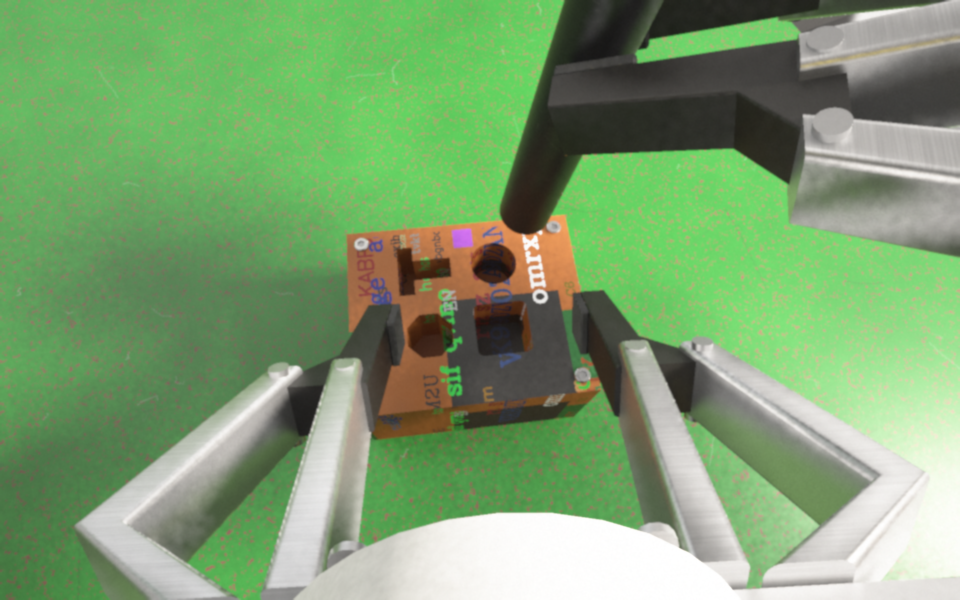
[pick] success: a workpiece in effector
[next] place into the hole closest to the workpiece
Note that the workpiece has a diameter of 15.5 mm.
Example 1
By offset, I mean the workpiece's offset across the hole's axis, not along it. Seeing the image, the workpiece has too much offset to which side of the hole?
The right

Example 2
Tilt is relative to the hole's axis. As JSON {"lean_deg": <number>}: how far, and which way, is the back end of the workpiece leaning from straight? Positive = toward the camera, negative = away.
{"lean_deg": 4}

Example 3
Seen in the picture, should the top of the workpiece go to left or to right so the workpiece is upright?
left
